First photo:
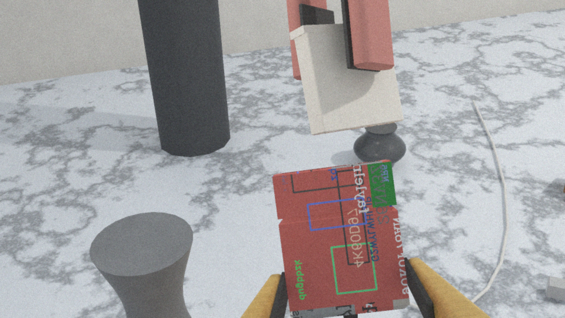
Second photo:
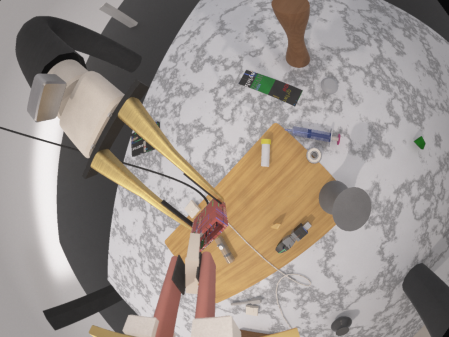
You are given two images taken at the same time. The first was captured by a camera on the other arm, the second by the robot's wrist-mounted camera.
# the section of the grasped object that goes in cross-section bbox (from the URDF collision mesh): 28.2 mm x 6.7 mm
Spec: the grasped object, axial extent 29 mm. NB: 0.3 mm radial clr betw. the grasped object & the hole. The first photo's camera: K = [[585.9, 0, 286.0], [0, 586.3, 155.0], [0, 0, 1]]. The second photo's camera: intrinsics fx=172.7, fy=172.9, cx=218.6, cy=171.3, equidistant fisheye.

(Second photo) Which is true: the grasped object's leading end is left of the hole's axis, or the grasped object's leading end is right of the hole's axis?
Left
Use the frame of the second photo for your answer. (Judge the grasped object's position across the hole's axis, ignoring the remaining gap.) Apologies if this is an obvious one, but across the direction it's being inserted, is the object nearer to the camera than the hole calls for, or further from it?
further
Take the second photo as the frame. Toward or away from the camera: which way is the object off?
Away from the camera
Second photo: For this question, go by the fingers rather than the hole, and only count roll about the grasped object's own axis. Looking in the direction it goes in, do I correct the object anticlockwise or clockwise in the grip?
anticlockwise
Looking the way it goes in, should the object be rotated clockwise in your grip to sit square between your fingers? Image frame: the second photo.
No
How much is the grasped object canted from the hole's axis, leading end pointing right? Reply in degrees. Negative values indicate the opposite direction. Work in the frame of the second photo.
-1
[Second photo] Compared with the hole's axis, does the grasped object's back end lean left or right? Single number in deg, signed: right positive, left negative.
1
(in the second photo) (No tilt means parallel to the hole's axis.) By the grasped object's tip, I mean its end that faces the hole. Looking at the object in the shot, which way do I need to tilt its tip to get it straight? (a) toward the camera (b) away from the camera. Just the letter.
a
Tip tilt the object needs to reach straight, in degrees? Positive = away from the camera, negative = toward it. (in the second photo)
-2°
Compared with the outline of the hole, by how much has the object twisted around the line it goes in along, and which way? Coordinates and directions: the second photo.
Anticlockwise, 34°.
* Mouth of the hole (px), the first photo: (330, 167)
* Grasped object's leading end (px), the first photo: (359, 127)
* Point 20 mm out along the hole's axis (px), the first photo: (321, 98)
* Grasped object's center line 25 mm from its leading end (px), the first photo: (343, 39)
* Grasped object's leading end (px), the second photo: (194, 249)
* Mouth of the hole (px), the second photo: (207, 236)
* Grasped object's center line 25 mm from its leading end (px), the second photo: (192, 274)
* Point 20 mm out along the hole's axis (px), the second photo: (206, 254)
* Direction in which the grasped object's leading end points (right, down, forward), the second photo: [-0.06, -0.22, 0.97]
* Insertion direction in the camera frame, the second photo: [-0.02, -0.25, 0.97]
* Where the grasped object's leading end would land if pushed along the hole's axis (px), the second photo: (195, 241)
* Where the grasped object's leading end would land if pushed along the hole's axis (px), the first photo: (363, 163)
